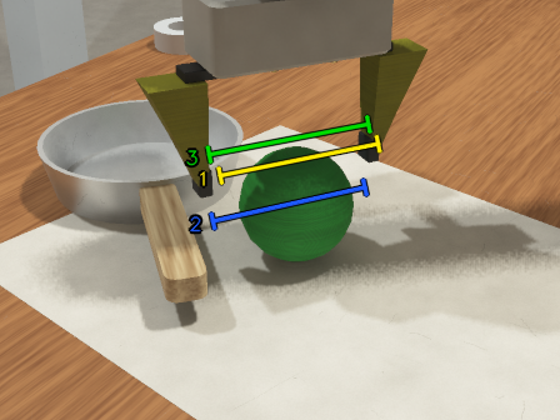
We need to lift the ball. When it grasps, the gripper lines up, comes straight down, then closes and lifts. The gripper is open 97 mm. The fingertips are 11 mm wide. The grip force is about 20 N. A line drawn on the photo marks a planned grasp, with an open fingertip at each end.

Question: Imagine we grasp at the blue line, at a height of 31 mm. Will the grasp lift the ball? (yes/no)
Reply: yes
